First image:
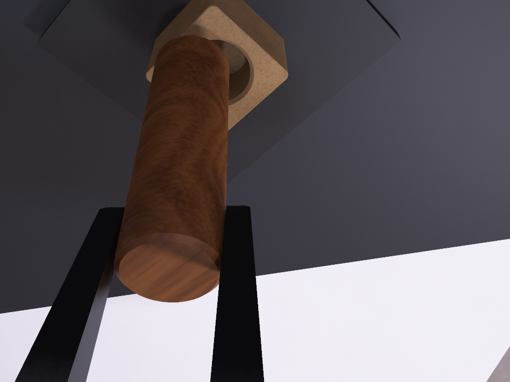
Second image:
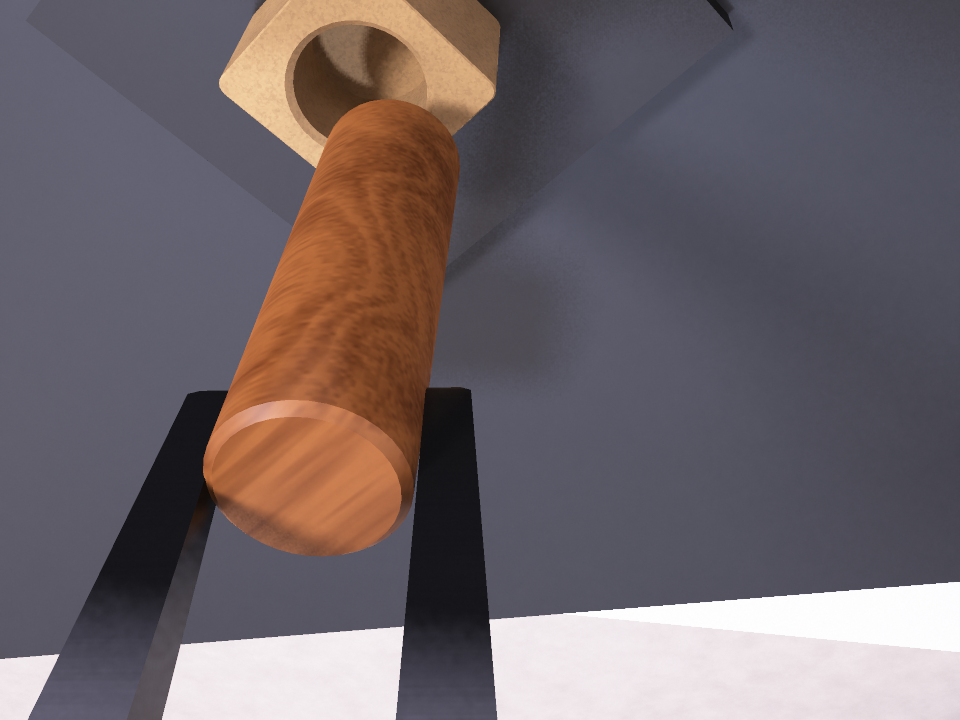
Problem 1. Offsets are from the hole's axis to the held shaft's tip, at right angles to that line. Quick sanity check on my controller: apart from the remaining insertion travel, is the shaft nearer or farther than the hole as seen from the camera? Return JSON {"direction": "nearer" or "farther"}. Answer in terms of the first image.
{"direction": "nearer"}
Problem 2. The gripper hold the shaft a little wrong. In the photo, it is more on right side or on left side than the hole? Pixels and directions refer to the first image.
Left side
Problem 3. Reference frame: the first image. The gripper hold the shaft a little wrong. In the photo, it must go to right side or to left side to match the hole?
Right side
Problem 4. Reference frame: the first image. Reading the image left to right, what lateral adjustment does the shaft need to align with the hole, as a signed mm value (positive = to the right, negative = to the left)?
+9.4 mm
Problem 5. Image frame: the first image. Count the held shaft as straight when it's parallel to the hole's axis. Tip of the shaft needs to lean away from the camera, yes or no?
Yes
